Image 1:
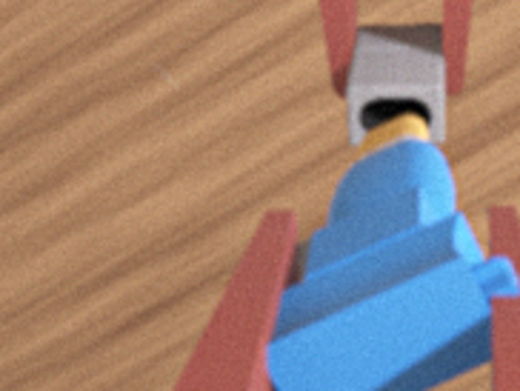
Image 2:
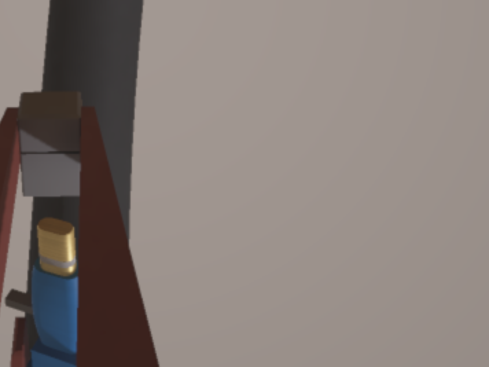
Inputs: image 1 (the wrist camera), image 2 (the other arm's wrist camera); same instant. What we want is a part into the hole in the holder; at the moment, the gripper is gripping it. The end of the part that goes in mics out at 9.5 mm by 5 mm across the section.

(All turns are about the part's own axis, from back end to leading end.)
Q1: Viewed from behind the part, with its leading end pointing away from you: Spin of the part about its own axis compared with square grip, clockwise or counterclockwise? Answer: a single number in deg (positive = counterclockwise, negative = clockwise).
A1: 24
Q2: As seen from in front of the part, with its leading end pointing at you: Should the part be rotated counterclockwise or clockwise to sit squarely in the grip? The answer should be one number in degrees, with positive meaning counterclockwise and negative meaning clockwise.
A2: 24
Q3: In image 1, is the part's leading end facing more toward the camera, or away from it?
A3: Away
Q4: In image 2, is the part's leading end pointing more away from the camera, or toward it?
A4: Toward
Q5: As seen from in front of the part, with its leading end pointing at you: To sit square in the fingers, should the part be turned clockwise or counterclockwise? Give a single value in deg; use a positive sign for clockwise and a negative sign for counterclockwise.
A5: -24
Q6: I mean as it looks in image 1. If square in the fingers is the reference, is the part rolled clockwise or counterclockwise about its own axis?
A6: Counterclockwise
